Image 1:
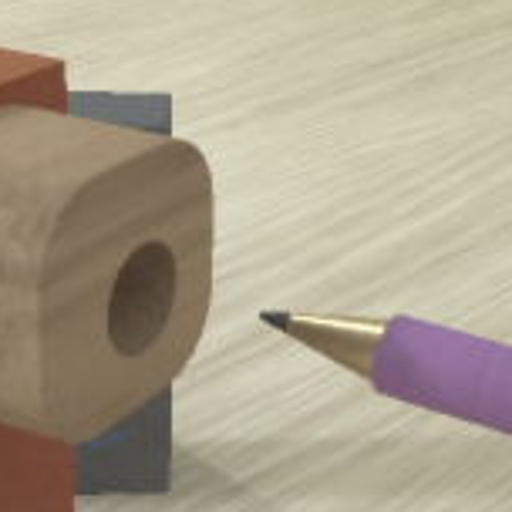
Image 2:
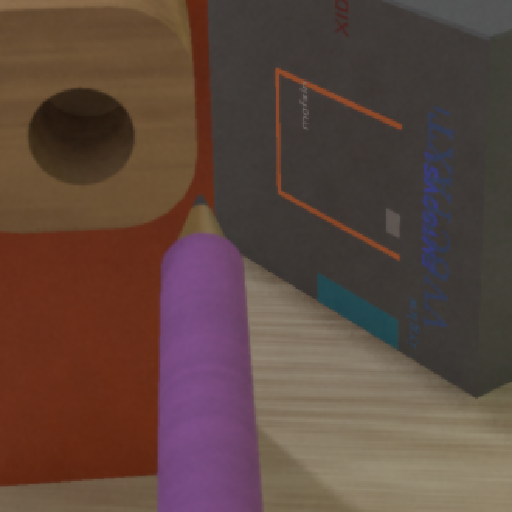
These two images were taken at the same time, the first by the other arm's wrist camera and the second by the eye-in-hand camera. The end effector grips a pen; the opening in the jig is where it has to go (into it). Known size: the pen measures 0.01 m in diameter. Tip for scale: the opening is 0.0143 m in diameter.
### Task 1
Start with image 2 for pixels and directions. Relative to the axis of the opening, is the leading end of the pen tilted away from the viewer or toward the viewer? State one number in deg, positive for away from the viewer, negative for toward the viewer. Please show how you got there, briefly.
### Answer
If it were straight, the pen would be seen about 26° from end-on
It's seen about 27° from end-on
Its back end leans 27 - 26 = 1° away from the viewer, so its leading end points toward the viewer
Answer: -1
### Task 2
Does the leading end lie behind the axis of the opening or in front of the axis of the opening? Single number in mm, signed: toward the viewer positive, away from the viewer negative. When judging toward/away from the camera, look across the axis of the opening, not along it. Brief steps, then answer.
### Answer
Image 2: leading end at x=200, y=198, opening at x=81, y=137
Image 1: leading end at x=261, y=314, opening at x=142, y=298
Let g be the gap along the axis, d the offset away from image 2's camera, and s the offset to the right in image 2
s ≈ 15.7 mm
In image 2 it looks 7.0 mm out along the axis: 0.4 g + 0.91 d - 0.08 s = 7.0
In image 1 it looks 14.9 mm out along the axis: 0.85 g + 0.24 d + 0.47 s = 14.9
Solving: g = 7.2 mm, d = 5.9 mm
Answer: -5.9
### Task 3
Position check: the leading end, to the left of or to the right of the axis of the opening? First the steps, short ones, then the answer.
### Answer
Leading end at x=200, y=198, opening at x=81, y=137
Gap along the axis ≈ 7.2 mm
Pushed straight in, it lands at x=198, y=175
Its miss has a component of 116.5 px to the right
Scale that way ≈ 7.43 px/mm
Offset = 116.5 / 7.43 = 15.7 mm
Answer: right
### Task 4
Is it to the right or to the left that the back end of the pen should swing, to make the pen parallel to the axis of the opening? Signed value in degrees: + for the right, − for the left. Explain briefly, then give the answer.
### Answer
Leading end at x=200, y=198
50 mm back along its center line: x=207, y=421
If it were straight, that would be at x=219, y=409
The difference has a component of 11.6 px to the left
At about 9.7 px/mm, that's 11.6 / 9.7 = 1.2 mm
Its back end leans asin(1.2 / 50) = 1° that way, so its leading end points to the right
Answer: 1
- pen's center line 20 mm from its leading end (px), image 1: x=399, y=356
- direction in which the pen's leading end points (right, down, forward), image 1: [-0.89, -0.19, 0.42]
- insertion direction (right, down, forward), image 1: [-0.90, -0.16, 0.40]
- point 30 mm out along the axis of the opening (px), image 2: x=73, y=240
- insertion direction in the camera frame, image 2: [-0.12, -0.37, 0.92]
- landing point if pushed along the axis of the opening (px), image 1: x=212, y=302
